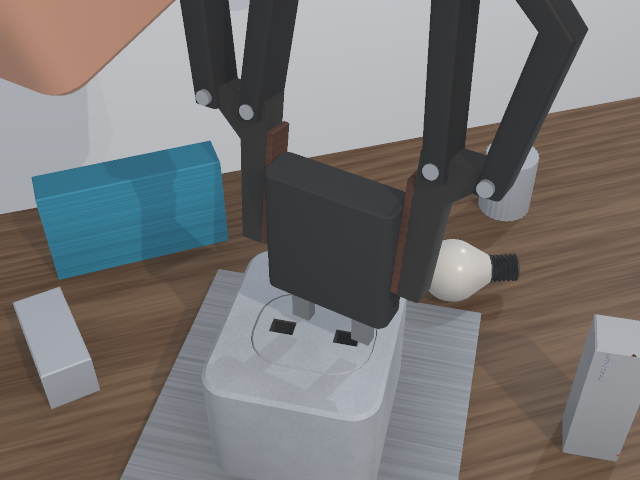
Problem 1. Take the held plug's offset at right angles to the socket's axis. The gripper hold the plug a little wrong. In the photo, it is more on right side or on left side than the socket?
Right side
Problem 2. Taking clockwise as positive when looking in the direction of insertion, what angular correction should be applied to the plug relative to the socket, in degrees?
-16°
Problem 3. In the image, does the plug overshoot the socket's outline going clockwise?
Yes.
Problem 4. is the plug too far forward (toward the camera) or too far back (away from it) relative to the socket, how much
too far forward, 2.6 mm
